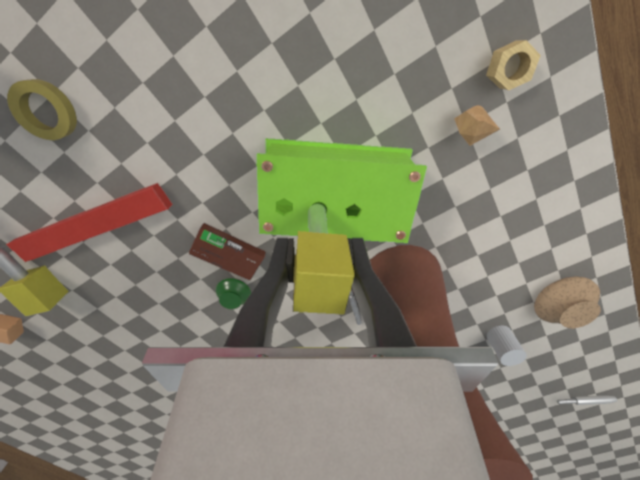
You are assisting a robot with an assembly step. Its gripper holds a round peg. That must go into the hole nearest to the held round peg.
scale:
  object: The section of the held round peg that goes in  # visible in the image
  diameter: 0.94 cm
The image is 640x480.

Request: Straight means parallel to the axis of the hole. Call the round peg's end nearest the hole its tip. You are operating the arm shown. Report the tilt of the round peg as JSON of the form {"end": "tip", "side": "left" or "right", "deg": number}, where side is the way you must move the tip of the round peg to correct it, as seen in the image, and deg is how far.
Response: {"end": "tip", "side": "right", "deg": 2}
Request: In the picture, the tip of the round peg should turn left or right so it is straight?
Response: right
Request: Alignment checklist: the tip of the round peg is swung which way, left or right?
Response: left
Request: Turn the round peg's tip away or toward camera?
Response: away
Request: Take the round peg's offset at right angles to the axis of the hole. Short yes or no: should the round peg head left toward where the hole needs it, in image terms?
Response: No
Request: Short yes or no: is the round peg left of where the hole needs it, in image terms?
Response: Yes
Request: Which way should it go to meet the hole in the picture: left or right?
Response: Right
